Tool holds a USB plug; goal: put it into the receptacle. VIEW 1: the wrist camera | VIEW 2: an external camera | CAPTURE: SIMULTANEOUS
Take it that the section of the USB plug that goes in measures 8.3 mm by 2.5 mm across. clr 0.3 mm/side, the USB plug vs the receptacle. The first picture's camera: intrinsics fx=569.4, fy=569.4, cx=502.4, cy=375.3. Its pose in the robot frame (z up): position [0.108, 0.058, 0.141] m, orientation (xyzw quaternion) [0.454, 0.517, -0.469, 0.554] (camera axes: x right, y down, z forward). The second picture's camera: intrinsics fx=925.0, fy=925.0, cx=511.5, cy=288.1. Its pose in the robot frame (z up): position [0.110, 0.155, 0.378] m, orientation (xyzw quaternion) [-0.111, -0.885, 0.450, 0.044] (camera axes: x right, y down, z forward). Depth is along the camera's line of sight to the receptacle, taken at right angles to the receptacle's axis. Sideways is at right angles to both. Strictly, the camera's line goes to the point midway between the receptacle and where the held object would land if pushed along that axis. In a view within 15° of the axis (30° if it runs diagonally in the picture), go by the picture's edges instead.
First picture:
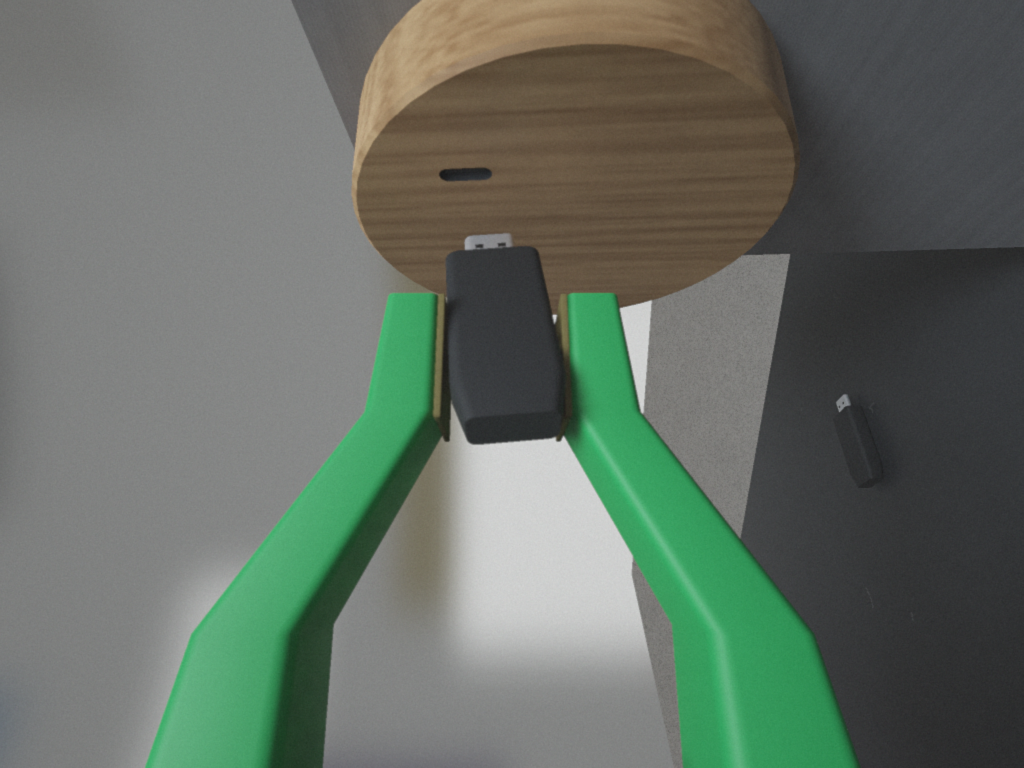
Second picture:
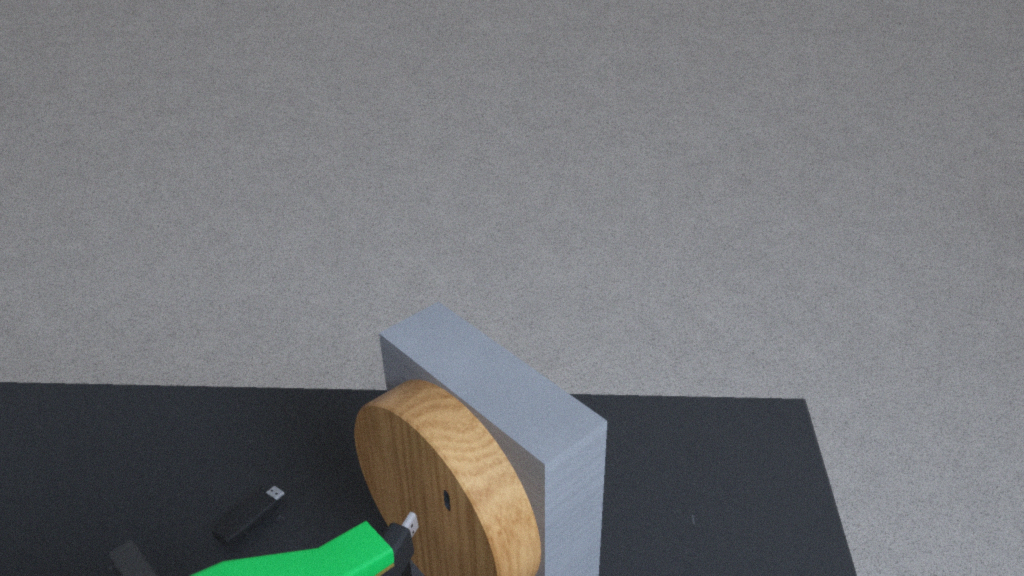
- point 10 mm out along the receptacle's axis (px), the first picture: (464, 225)
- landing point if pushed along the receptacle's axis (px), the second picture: (440, 501)
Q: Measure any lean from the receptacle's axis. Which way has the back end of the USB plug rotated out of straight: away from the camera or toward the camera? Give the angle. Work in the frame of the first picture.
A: Toward the camera, 23°
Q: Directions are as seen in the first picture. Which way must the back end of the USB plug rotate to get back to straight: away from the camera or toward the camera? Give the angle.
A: Away from the camera, 23°
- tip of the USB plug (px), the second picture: (414, 519)
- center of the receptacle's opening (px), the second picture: (446, 500)
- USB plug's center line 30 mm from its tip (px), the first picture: (506, 370)
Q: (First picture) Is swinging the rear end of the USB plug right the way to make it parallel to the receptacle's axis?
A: no
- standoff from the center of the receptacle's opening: 10.5 mm
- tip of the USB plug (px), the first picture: (489, 240)
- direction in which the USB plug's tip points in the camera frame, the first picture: [-0.09, -0.73, 0.67]
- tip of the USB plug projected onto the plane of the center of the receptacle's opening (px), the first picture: (489, 188)
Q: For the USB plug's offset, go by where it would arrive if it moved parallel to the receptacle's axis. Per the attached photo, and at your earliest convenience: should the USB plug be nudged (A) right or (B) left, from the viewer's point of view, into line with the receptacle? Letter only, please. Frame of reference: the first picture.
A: B
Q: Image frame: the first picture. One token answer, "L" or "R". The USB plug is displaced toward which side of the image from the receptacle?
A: R
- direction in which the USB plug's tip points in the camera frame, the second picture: [0.43, -0.63, 0.65]
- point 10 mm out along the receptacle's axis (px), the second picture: (421, 517)
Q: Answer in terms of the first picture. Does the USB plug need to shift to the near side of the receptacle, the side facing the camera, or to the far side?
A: near
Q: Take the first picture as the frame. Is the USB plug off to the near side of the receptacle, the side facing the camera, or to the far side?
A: far
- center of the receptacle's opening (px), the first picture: (465, 174)
